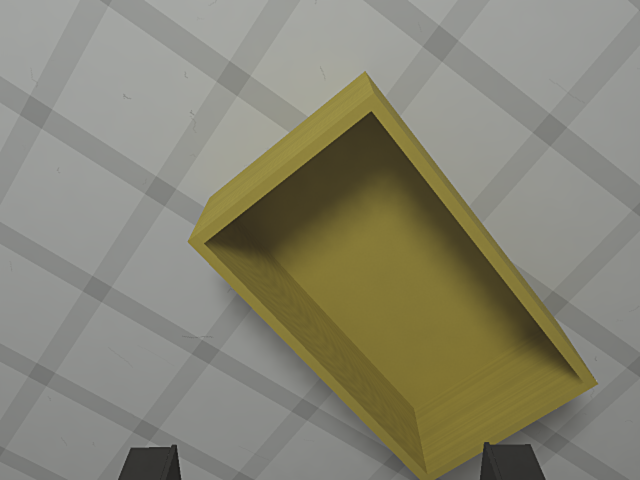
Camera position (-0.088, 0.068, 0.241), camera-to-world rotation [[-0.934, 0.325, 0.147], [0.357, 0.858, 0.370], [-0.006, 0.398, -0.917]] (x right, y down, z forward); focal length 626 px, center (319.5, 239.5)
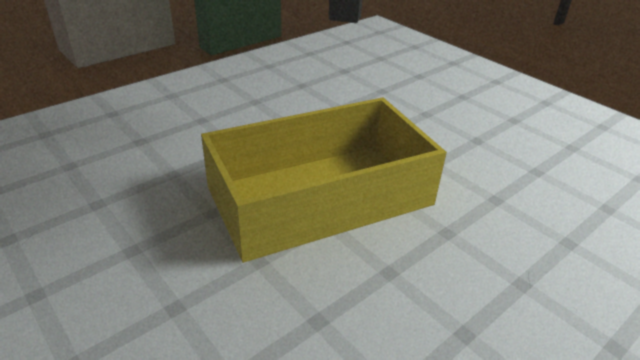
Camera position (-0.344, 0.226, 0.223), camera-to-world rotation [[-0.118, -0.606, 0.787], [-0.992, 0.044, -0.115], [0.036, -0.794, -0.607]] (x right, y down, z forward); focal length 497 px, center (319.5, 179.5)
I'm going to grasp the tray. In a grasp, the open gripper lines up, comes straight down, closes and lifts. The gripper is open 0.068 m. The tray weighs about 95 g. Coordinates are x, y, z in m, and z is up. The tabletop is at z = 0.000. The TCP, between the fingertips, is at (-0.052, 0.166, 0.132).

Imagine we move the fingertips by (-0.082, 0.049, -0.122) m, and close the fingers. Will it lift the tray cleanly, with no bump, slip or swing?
Yes

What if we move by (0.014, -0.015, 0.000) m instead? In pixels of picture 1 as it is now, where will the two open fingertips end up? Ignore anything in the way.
(94, 438) and (401, 436)

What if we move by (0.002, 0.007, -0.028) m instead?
(206, 416) and (455, 414)

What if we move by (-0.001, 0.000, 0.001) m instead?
(184, 472) and (486, 469)
